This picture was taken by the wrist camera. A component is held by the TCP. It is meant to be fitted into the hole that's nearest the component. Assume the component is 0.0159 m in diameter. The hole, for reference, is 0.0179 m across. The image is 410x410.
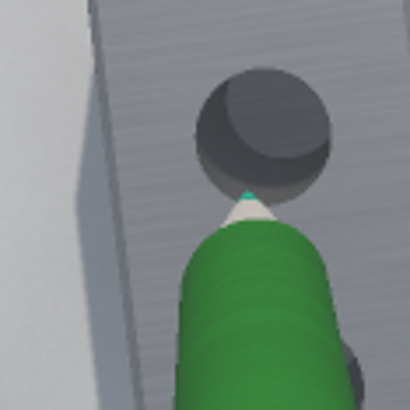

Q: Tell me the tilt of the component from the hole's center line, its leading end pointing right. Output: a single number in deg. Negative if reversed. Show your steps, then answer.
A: Leading end at (247, 197)
50 mm back along its center line: (259, 347)
If it were straight, that would be at (193, 304)
The difference has a component of 65.4 px right
At about 10.29 px/mm, that's 65.4 / 10.29 = 6.4 mm
Its rear end leans asin(6.4 / 50) = 7° that way, so its leading end points left
Answer: -7
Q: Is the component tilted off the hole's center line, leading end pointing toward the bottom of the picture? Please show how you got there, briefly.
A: Leading end at (247, 197)
50 mm back along its center line: (259, 347)
If it were straight, that would be at (193, 304)
The difference has a component of 45.3 px toward the bottom of the picture
At about 10.5 px/mm, that's 45.3 / 10.5 = 4.3 mm
Its rear end leans asin(4.3 / 50) = 5° that way, so its leading end points toward the top of the picture
Answer: No
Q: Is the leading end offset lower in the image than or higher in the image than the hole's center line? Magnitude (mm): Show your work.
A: Leading end at (247, 197), hole at (263, 137)
Gap along the axis ≈ 2.7 mm
Pushed straight in, it lands at (249, 193)
Its miss has a component of 56.4 px toward the bottom of the picture
Scale that way ≈ 7.77 px/mm
Offset = 56.4 / 7.77 = 7.3 mm
Answer: Lower, 7.3 mm
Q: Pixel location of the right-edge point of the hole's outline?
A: (331, 136)
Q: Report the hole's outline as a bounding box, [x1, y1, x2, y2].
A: [195, 68, 331, 206]
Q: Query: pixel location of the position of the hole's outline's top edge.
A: (264, 68)
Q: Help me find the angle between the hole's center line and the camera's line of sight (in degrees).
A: 11 degrees
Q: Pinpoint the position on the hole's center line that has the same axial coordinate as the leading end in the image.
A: (261, 140)
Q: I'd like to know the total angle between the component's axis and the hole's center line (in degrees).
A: 9 degrees
